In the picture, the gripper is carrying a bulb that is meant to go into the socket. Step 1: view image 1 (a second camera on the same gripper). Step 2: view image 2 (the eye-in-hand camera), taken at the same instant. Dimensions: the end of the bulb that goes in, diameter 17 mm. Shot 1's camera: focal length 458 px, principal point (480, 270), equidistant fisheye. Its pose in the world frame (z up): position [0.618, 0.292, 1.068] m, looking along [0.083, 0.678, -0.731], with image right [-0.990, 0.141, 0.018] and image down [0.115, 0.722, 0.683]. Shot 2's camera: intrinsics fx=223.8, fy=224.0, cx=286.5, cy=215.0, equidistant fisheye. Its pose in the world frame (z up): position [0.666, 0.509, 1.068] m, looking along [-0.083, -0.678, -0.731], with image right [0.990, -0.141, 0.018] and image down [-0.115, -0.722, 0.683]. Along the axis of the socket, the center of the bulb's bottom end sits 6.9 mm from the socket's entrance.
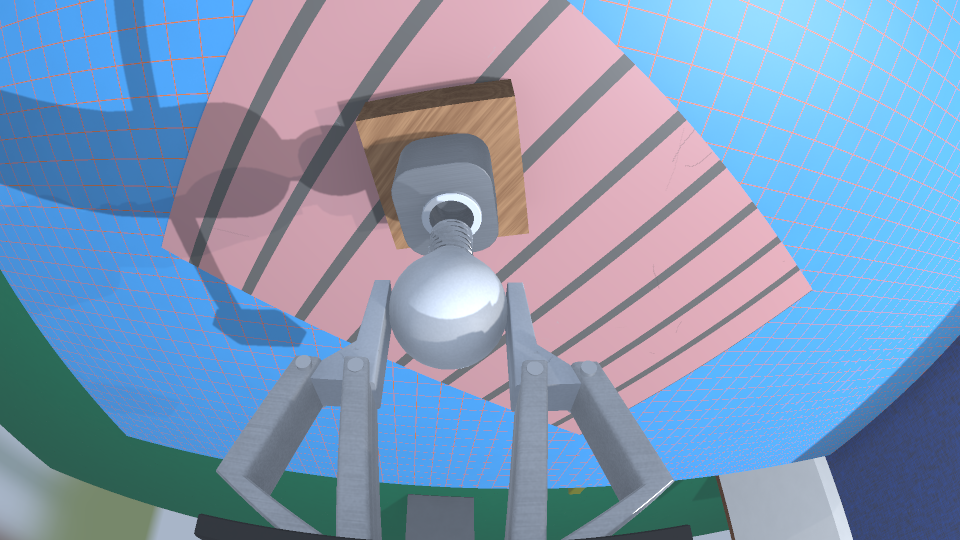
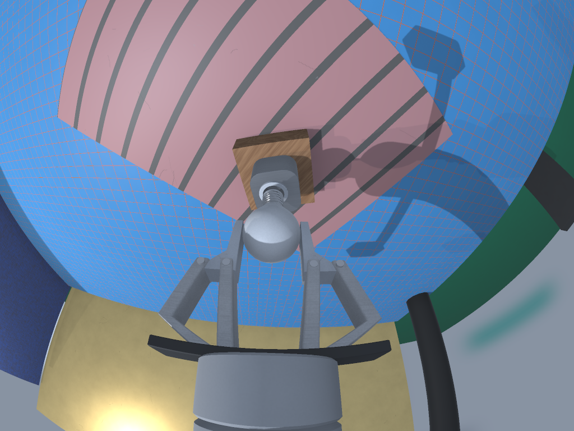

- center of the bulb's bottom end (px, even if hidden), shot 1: (451, 235)
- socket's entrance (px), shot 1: (451, 219)
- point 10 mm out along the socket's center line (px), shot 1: (450, 234)
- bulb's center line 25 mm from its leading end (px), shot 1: (449, 279)
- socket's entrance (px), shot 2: (273, 194)
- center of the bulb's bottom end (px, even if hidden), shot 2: (273, 197)
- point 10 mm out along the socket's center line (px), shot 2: (273, 202)
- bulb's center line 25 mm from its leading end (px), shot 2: (272, 219)
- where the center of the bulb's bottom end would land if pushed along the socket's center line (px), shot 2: (273, 191)
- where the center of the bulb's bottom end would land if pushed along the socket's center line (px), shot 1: (452, 224)

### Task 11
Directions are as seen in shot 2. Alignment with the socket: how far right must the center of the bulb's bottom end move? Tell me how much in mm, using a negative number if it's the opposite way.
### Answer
0.3

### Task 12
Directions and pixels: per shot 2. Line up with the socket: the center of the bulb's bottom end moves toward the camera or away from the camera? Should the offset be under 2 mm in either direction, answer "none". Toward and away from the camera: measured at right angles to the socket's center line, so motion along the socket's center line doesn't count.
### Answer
away

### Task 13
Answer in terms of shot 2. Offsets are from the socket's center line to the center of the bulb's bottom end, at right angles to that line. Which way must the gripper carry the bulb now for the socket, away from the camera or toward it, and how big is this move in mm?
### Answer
Away from the camera, 2.7 mm.
